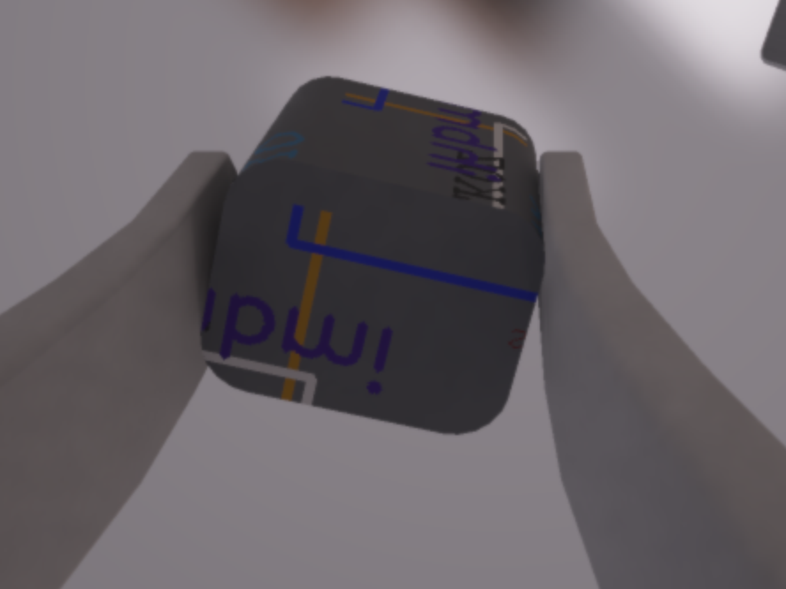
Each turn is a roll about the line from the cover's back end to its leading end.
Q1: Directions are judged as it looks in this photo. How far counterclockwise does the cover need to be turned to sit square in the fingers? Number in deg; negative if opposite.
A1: +14

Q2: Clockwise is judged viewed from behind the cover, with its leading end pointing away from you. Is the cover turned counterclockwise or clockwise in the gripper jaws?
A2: Clockwise

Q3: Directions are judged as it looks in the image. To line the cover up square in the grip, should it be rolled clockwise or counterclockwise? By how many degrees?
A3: 14° counterclockwise
